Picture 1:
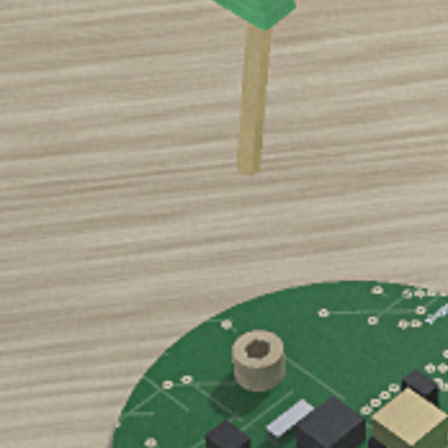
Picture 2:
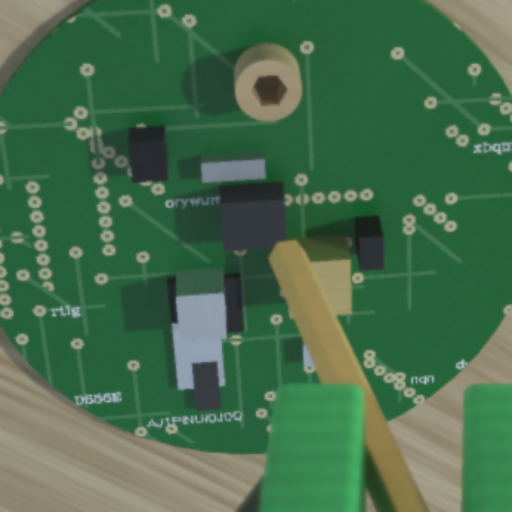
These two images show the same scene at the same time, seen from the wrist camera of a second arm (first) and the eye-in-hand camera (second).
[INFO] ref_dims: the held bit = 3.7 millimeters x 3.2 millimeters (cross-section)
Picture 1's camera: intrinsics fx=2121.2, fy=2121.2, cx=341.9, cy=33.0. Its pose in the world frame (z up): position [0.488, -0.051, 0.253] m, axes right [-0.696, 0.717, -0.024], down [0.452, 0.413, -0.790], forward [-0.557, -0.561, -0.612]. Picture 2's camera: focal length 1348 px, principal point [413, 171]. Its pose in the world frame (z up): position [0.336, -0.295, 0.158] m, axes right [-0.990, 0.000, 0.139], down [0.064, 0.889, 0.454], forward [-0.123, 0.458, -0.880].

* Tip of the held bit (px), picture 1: [248, 170]
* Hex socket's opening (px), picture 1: [258, 349]
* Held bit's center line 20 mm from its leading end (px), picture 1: [257, 54]
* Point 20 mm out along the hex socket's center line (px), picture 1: [251, 257]
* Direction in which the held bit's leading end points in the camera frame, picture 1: [-0.09, 0.86, 0.51]
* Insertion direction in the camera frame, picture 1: [0.02, 0.79, 0.61]
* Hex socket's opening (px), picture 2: [268, 91]
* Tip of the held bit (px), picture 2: [286, 254]
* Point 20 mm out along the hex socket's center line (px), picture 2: [276, 165]
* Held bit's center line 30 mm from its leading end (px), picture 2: [371, 441]
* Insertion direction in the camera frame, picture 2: [-0.14, -0.45, 0.88]
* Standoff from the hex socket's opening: 38.0 mm
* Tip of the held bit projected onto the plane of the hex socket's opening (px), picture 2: [269, 94]
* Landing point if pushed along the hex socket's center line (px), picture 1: [260, 350]
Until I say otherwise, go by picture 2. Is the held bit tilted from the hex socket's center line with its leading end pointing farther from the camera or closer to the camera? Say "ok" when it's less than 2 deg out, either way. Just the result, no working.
ok
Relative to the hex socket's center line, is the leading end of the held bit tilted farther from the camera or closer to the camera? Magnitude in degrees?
0 deg
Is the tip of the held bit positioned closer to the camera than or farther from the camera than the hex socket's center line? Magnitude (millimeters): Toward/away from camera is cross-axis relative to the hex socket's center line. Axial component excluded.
Farther, 0.5 mm
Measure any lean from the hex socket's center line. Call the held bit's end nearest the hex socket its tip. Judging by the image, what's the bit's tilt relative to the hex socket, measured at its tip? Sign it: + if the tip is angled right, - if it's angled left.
-9°
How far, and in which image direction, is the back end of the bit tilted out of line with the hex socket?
9° to the right
